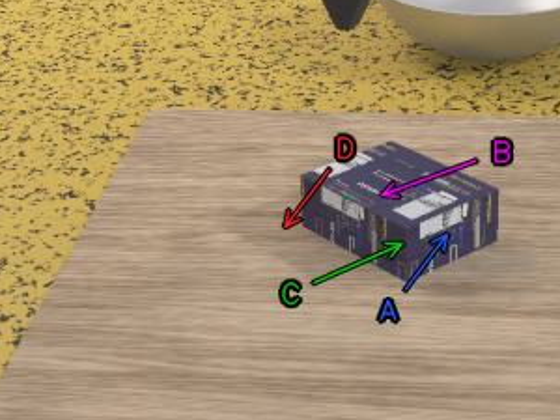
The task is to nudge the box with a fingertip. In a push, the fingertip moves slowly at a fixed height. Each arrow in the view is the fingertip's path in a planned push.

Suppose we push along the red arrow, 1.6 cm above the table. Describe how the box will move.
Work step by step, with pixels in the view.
The push goes from (329, 169) to (285, 226).
In the view, it goes mostly down.
The center of mass is at (398, 207).
The push's line passes left of the center of mass.
Pushing down, left of the center of mass, turns it counterclockwise.
Answer: It slides, and turns counterclockwise by about 25° (seen from above).
